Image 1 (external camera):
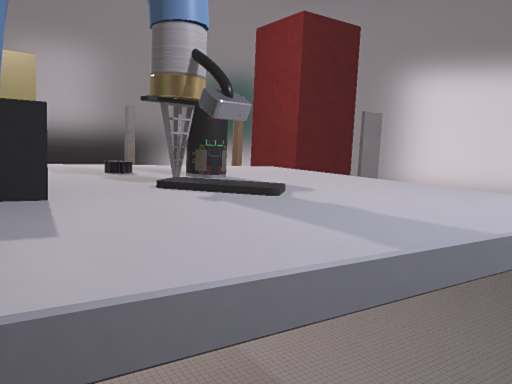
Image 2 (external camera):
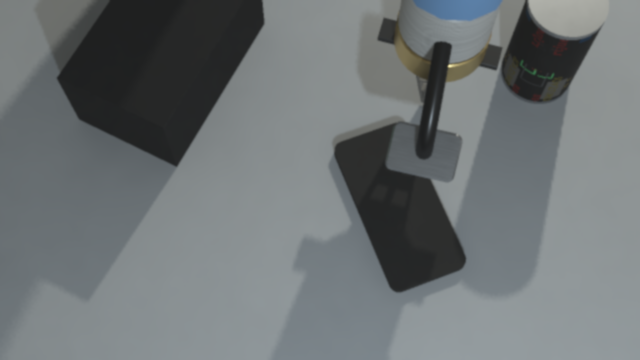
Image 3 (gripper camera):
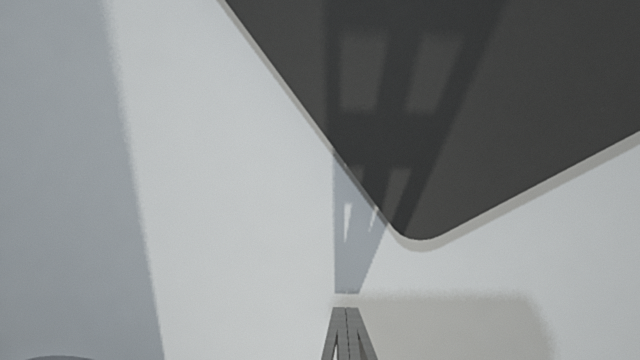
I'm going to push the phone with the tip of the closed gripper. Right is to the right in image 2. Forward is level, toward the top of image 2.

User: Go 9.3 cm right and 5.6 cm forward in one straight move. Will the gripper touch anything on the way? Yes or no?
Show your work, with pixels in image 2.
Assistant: Path of the gripper's tip: (425, 100) to (521, 47)
Height above the table: 0.5 cm to 0.5 cm
After 3.4 cm, the body of the gripper hits the can at (534, 32).
Answer: Yes
